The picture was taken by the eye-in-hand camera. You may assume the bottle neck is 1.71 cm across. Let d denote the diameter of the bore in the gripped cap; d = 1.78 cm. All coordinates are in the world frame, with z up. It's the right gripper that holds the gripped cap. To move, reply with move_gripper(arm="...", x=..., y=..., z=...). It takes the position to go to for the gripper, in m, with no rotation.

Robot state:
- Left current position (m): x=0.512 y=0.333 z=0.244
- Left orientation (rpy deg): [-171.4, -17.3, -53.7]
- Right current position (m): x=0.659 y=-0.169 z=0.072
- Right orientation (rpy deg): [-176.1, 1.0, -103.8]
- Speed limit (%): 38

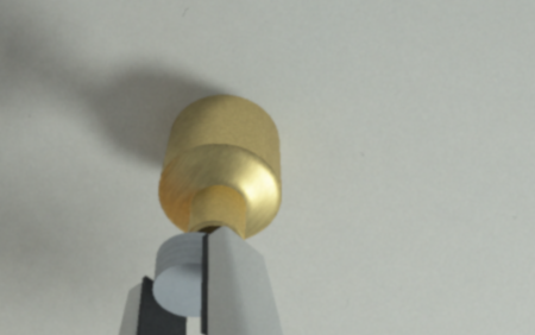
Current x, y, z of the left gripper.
x=0.512 y=0.333 z=0.244
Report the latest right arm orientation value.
[-176.1, 1.0, -103.8]
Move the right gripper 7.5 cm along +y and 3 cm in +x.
move_gripper(arm="right", x=0.689, y=-0.094, z=0.072)
